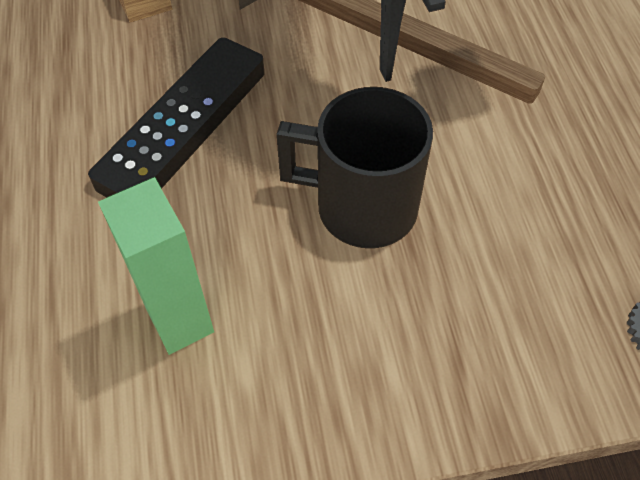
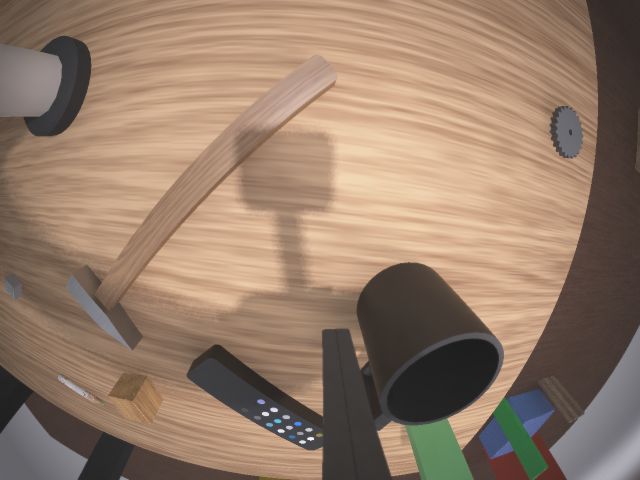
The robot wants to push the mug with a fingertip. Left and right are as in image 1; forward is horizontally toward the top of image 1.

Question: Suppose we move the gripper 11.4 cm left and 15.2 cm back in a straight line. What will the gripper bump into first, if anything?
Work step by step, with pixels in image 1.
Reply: Path of the gripper's tip: (385, 76) to (208, 262)
Height above the table: 6.7 cm to 6.7 cm
After 2.8 cm, a finger hits the mug at (363, 88).
Answer: The mug
